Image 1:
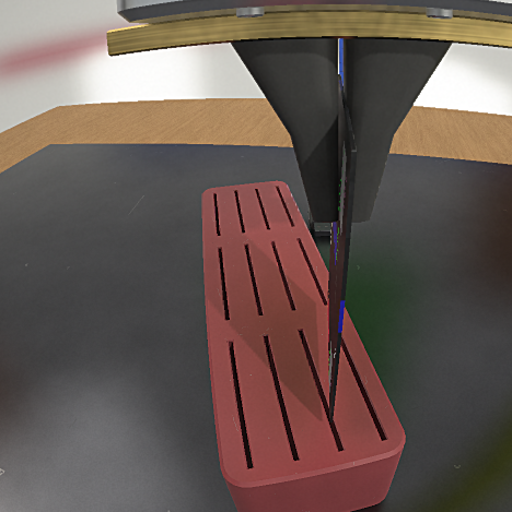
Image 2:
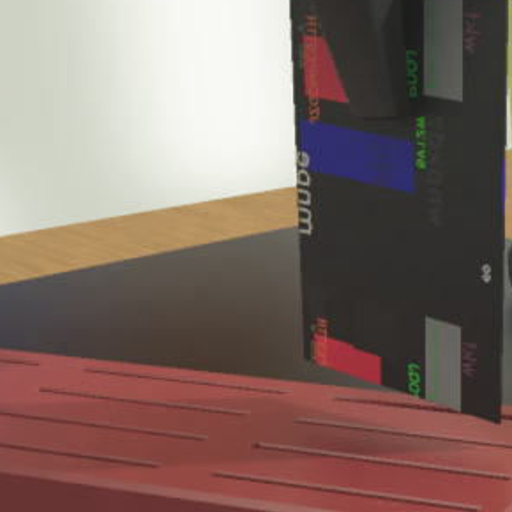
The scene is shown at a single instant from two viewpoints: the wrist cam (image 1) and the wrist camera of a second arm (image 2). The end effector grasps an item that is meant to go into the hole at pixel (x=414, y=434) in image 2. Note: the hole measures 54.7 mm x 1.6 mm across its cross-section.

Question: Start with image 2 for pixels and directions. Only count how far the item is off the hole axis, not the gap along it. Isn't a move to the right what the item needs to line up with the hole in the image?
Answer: Yes
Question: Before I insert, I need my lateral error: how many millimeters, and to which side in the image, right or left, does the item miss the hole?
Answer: 2.5 mm, left
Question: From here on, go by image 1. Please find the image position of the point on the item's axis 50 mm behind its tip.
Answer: [337, 235]
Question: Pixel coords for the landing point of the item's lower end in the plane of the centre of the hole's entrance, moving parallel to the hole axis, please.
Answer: [329, 367]
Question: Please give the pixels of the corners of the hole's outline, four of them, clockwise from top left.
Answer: [298, 331], [303, 330], [343, 447], [338, 448]
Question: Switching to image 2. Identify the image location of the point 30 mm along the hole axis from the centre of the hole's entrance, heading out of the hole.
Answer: [402, 291]
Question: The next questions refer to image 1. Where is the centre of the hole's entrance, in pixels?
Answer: [318, 383]
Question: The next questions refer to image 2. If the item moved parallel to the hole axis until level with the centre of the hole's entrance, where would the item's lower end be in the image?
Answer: [400, 420]
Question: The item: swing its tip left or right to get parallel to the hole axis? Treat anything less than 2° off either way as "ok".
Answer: Right
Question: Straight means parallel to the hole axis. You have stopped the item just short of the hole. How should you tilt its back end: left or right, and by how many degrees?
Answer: Left, 4°
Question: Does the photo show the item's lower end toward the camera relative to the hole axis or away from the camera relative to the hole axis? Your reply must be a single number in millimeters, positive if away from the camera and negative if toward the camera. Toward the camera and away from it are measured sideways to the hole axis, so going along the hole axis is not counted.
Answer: 8.0
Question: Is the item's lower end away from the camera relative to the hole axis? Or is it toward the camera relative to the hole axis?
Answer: Away
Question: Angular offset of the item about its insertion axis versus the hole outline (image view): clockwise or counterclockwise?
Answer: clockwise
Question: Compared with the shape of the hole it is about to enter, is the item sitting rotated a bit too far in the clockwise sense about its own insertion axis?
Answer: Yes
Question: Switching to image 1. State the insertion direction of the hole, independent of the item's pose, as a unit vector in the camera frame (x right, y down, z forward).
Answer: [0.00, 0.87, 0.49]
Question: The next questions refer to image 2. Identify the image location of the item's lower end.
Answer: [397, 390]
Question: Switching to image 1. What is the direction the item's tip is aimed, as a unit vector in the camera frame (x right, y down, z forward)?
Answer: [-0.02, 0.83, 0.55]
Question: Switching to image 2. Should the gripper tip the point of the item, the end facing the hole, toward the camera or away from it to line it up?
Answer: Toward the camera
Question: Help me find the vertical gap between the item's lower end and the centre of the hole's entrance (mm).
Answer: 6.8 mm
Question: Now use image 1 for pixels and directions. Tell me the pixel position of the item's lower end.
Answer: [329, 354]
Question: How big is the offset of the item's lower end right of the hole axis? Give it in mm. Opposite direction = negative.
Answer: 3.6
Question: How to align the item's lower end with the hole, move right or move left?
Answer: Left
